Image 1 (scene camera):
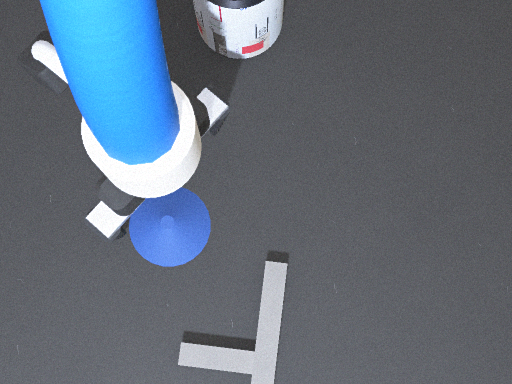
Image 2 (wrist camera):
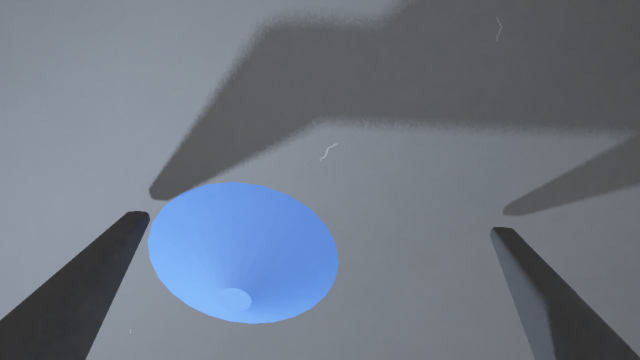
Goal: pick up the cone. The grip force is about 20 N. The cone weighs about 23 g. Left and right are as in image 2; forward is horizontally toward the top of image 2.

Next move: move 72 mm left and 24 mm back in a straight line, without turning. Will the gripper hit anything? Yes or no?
Yes
